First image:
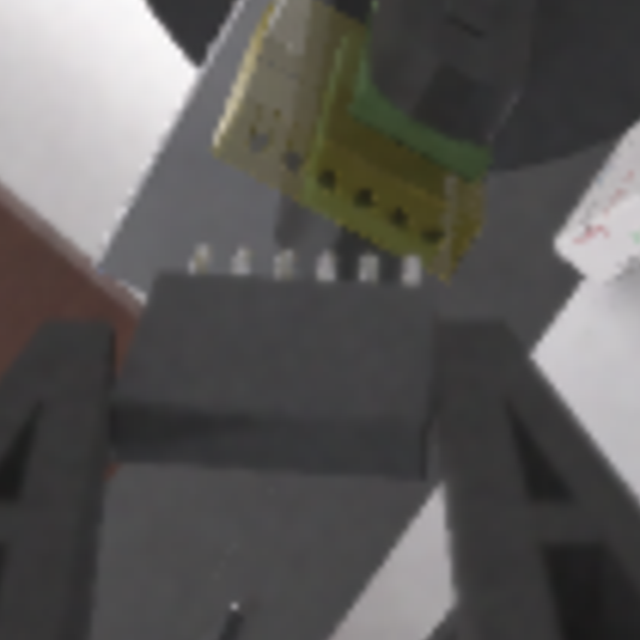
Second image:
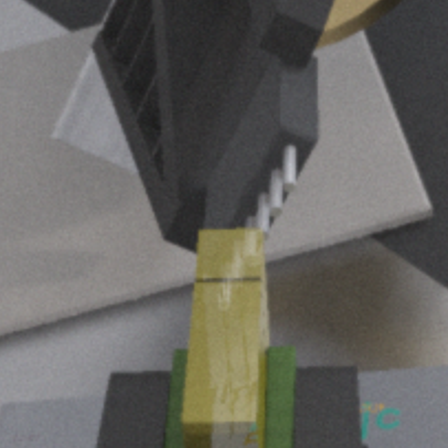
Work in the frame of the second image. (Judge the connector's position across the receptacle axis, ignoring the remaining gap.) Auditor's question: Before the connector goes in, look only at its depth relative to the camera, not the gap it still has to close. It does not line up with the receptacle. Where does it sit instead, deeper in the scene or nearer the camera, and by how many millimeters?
Nearer the camera, 1.2 mm

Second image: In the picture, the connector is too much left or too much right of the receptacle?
Too much right

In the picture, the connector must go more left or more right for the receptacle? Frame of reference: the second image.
More left

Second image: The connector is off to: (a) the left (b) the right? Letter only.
b
